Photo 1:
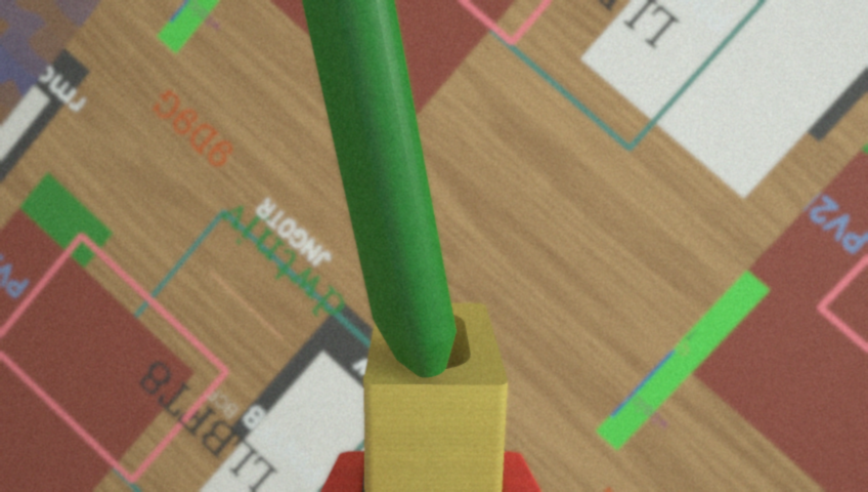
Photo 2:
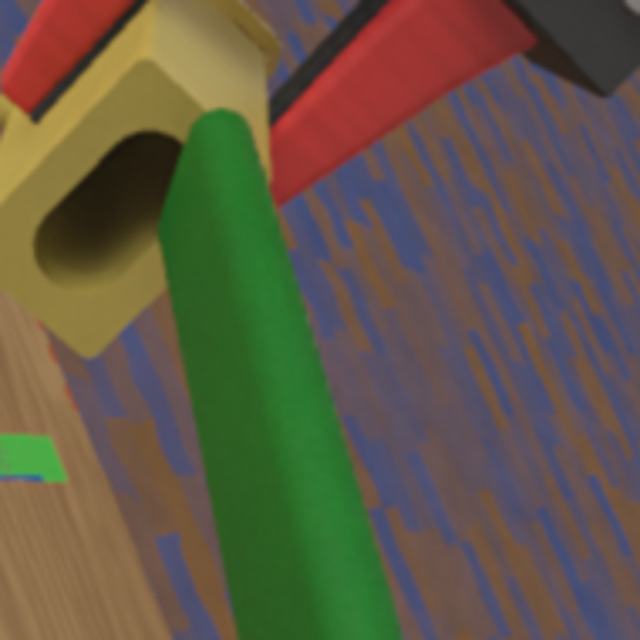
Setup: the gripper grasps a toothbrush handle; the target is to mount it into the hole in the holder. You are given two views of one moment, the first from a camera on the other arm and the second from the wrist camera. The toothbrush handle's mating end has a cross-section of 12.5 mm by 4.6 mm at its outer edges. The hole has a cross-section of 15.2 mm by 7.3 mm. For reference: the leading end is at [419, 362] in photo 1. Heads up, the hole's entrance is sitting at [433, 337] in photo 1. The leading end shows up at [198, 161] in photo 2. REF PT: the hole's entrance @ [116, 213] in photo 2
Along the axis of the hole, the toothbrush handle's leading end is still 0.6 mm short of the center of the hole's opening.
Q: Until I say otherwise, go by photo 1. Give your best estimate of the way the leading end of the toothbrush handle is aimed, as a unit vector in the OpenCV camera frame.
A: [0.18, 0.96, 0.23]

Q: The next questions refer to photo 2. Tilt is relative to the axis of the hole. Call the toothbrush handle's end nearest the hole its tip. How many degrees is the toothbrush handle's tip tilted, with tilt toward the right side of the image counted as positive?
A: -8.3°

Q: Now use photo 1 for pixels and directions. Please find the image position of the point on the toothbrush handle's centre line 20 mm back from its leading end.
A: [376, 153]

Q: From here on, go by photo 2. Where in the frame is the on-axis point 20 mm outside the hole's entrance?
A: [99, 309]

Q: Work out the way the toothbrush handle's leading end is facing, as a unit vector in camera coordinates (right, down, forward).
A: [-0.21, -0.61, 0.76]

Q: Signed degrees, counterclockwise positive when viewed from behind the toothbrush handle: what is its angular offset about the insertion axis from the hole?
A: +26.0

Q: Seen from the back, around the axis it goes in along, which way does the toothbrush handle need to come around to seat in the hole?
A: Clockwise

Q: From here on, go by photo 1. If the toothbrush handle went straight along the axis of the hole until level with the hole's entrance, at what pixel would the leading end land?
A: [419, 368]

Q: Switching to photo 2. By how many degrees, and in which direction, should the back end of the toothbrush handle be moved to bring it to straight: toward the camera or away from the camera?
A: 8.1°, toward the camera

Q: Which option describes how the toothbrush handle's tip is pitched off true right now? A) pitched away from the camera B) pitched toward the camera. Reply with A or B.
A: B

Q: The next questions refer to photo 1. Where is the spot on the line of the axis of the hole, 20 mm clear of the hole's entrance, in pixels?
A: [437, 149]

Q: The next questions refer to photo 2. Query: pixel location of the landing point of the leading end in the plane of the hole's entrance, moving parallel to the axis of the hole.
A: [198, 158]

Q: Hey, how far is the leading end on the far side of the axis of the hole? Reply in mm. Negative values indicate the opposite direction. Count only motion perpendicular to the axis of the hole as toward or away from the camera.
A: -5.2

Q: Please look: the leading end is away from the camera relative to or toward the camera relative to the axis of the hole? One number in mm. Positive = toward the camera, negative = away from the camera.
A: 5.2

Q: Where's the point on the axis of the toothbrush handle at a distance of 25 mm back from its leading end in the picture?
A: [240, 333]
